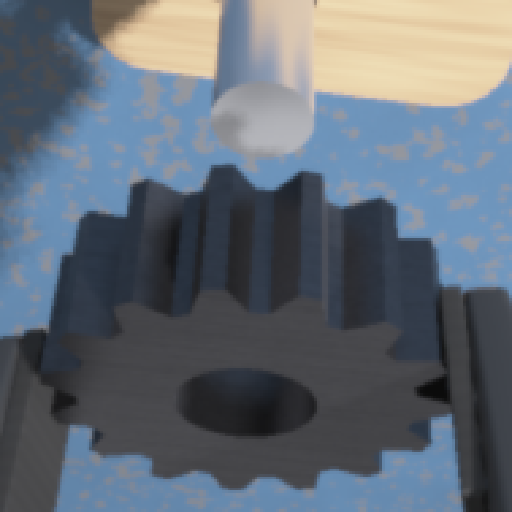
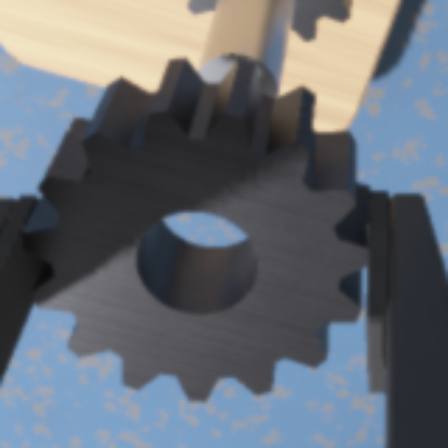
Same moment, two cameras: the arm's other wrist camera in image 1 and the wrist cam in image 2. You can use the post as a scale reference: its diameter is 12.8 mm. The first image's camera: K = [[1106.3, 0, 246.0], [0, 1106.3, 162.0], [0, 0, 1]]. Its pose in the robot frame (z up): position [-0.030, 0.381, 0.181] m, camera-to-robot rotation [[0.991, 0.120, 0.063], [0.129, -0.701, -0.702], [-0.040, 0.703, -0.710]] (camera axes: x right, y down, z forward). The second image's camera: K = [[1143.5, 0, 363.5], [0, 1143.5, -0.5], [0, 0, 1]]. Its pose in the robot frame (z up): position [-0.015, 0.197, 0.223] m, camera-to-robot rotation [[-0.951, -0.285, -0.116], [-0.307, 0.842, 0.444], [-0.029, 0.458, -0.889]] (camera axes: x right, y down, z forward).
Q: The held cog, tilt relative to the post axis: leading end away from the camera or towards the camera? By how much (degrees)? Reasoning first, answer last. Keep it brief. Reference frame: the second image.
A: If it were straight, the held cog would be seen about 38° from end-on
It's seen about 33° from end-on
Its back end leans 38 - 33 = 5° towards the camera, so its leading end points away from the camera
Answer: 5° away
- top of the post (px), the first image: (262, 121)
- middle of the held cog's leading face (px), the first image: (251, 286)
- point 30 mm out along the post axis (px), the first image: (253, 316)
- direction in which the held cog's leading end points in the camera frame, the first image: [0.05, -0.76, 0.64]
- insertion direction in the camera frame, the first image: [0.04, -0.70, 0.71]
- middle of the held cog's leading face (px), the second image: (212, 199)
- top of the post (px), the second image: (235, 91)
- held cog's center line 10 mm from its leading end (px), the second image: (201, 245)
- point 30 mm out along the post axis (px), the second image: (204, 219)
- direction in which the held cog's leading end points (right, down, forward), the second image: [0.01, -0.38, 0.93]
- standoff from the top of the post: 26.0 mm
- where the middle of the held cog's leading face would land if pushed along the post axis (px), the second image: (238, 91)
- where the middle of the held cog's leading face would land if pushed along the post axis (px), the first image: (259, 121)

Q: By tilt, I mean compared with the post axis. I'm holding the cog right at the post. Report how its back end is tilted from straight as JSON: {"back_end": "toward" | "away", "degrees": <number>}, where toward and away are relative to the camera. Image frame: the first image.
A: {"back_end": "away", "degrees": 5}

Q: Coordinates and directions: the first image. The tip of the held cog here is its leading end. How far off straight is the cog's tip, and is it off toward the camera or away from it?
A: 5°, toward the camera
